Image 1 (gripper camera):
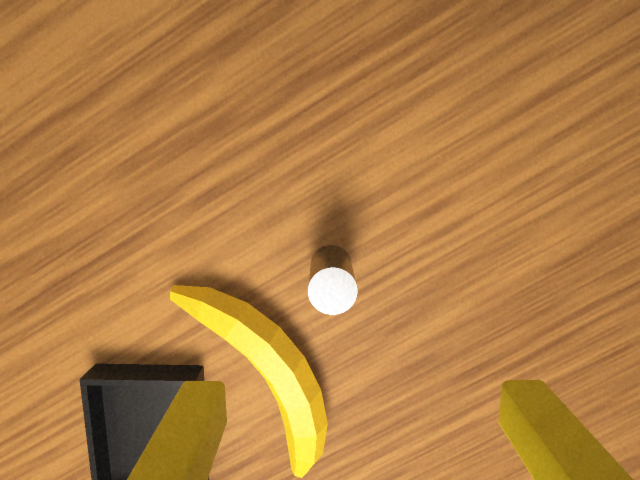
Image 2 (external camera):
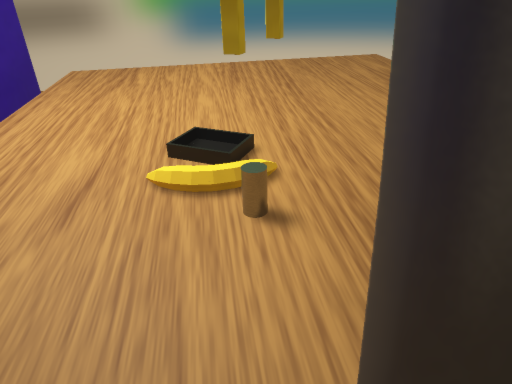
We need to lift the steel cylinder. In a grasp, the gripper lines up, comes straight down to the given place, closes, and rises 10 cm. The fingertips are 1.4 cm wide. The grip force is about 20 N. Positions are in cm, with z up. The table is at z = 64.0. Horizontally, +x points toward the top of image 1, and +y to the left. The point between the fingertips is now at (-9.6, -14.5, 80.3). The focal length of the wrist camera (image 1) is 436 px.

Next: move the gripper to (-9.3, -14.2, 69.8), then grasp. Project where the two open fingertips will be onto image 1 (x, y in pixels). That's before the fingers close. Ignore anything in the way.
(265, 274) and (411, 273)

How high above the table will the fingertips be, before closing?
5.8 cm

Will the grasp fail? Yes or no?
Yes

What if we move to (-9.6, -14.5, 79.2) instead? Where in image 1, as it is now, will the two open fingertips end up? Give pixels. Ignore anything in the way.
(234, 381) and (484, 380)

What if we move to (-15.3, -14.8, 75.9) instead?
(264, 467) and (448, 467)

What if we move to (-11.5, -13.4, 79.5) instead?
(197, 443) and (444, 443)

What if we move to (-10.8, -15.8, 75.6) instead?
(287, 358) and (480, 357)

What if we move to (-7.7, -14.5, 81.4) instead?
(211, 358) and (527, 358)

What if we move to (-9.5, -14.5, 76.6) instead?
(249, 337) and (457, 337)
